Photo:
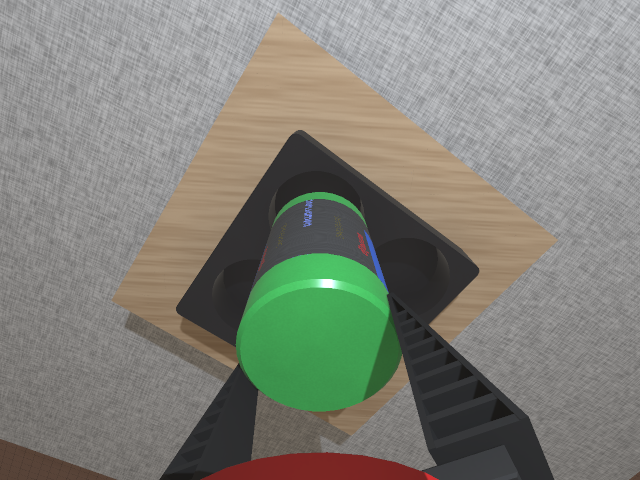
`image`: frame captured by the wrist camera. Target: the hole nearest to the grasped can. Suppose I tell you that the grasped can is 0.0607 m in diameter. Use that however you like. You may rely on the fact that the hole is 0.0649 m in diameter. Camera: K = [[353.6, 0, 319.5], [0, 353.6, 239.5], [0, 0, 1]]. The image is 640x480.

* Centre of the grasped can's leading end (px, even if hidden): (319, 237)
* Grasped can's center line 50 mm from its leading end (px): (319, 277)
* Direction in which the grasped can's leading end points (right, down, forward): [0.00, -0.41, 0.91]
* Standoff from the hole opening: 19.1 mm
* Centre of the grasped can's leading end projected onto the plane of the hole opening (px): (320, 227)
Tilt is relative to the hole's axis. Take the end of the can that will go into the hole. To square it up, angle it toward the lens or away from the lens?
Away from the lens
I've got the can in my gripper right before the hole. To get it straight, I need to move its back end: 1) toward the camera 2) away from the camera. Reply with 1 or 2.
1
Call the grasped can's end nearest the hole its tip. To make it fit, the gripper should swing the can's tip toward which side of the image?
Right
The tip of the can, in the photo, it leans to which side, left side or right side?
left
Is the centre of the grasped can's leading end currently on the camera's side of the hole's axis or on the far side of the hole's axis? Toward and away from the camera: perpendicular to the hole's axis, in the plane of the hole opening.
Far side
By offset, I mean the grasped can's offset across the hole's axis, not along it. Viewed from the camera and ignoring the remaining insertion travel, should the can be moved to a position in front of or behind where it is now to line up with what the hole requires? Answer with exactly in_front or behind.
in_front
